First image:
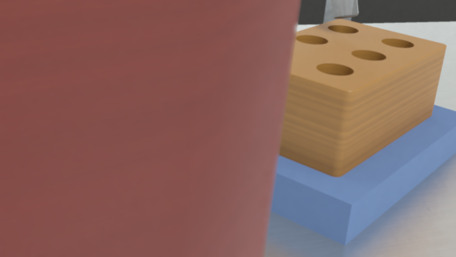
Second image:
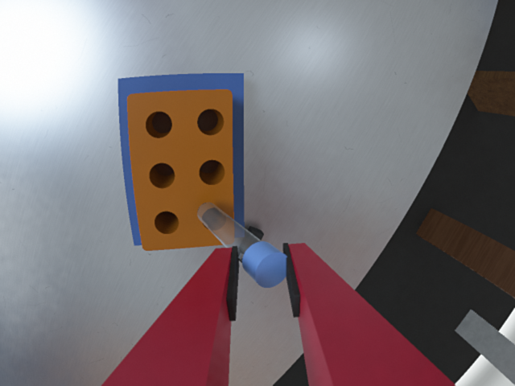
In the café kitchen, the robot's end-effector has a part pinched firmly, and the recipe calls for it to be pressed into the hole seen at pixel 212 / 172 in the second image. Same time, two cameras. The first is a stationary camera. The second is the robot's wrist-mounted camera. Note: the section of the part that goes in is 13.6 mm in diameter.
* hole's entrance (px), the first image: [311, 39]
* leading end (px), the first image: [345, 16]
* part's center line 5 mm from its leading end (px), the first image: [344, 7]
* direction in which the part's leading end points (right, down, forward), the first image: [0.14, 0.95, 0.27]
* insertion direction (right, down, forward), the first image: [-0.07, 0.91, 0.40]
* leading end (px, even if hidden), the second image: [206, 212]
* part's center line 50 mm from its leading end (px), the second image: [240, 242]
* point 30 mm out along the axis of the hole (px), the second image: [216, 184]
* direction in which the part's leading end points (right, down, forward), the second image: [-0.48, -0.24, 0.84]
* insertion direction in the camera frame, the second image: [-0.24, -0.29, 0.93]
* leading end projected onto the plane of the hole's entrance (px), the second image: [205, 207]
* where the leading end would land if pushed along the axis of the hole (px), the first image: [343, 34]
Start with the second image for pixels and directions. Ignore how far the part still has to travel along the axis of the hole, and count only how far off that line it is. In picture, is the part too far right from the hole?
No
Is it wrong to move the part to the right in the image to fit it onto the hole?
No
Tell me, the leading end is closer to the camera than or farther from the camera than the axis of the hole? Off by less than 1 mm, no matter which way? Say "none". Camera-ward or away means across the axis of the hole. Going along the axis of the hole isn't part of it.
farther
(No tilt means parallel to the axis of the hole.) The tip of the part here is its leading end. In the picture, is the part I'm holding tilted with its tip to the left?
Yes
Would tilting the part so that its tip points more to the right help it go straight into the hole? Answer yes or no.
yes
